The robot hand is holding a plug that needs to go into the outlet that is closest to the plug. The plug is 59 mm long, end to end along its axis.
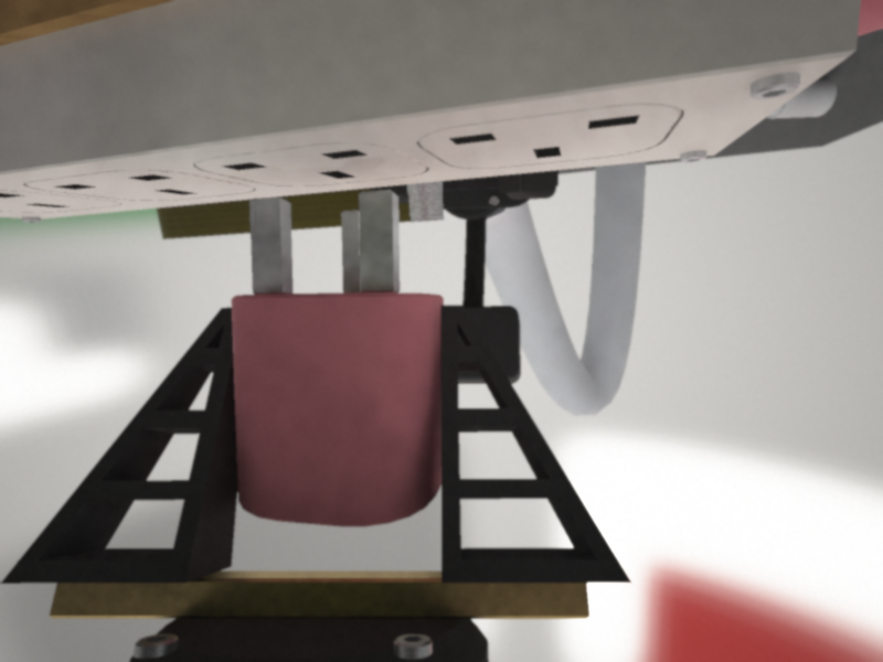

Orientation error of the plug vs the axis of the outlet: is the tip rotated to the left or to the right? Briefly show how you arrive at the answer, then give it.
Tip at (343, 206)
50 mm back along its center line: (348, 442)
If it were straight, that would be at (360, 433)
The difference has a component of 12.5 px to the left
At about 4.63 px/mm, that's 12.5 / 4.63 = 2.7 mm
Its back end leans asin(2.7 / 50) = 3° that way, so its tip points to the right
So: Right

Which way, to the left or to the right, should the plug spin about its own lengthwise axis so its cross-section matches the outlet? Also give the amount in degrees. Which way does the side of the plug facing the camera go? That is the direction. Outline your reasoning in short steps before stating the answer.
Across its tip, its midline runs from (281, 210) to (408, 203)
Matched to the outlet, that would run from (285, 211) to (406, 201)
So it's rolled about 6° to the right
So: Left, 6°

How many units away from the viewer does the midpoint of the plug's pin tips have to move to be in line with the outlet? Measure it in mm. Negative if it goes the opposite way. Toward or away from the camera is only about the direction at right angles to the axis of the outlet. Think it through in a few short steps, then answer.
Tip at (343, 206), outlet at (319, 169)
Gap along the axis ≈ 7.9 mm
Pushed straight in, it lands at (340, 167)
Its miss has a component of 2.2 px toward the viewer
Scale that way ≈ 0.96 px/mm
Offset = 2.2 / 0.96 = 2.3 mm
So: 2.3

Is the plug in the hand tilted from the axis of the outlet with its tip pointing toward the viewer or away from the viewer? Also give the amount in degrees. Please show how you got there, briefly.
If it were straight, the plug would be seen about 83° from end-on
It's seen about 78° from end-on
Its back end leans 83 - 78 = 5° toward the viewer, so its tip points away from the viewer
So: Away, 5°

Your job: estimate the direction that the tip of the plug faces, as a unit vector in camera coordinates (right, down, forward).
[-0.01, -1.00, -0.05]

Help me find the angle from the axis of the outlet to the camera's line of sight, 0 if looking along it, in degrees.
79°
